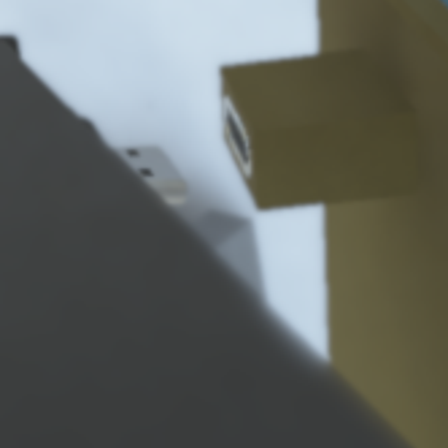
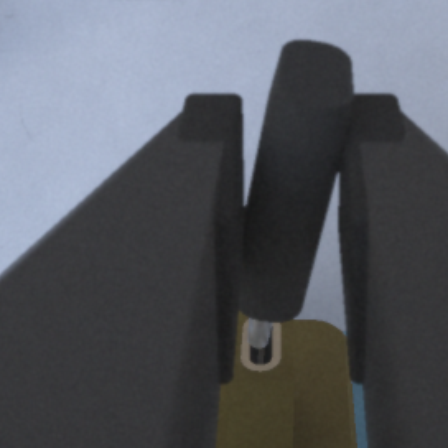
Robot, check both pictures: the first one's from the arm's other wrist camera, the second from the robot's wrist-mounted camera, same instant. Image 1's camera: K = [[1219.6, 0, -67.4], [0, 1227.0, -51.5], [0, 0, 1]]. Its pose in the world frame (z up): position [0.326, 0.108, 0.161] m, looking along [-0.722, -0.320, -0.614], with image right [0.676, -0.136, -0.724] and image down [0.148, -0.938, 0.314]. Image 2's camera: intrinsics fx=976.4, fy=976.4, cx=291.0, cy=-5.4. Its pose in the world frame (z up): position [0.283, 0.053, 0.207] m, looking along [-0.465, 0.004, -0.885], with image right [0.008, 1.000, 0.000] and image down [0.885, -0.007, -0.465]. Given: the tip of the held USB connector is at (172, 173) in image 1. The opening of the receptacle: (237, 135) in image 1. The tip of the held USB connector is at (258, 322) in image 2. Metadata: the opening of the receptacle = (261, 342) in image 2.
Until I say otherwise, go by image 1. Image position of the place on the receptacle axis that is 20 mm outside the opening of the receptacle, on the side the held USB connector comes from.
(31, 159)
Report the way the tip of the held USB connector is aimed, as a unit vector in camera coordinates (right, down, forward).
[0.98, -0.01, 0.18]
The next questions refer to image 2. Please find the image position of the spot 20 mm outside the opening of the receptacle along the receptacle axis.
(259, 208)
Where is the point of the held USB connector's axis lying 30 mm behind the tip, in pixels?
(303, 128)
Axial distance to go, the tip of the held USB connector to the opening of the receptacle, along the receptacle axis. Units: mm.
7.3 mm
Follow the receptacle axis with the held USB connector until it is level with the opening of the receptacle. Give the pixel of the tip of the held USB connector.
(259, 371)
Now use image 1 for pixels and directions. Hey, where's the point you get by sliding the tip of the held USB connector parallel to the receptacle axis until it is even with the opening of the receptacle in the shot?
(250, 164)
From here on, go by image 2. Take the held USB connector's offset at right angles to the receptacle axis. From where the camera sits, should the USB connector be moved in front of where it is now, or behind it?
behind
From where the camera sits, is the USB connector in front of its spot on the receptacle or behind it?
in front
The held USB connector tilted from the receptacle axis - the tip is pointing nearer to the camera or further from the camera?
further
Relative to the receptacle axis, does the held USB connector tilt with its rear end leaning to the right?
yes
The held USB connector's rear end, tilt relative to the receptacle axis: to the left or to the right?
right
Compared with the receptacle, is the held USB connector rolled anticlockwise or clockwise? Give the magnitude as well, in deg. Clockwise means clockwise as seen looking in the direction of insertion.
0.0 degrees
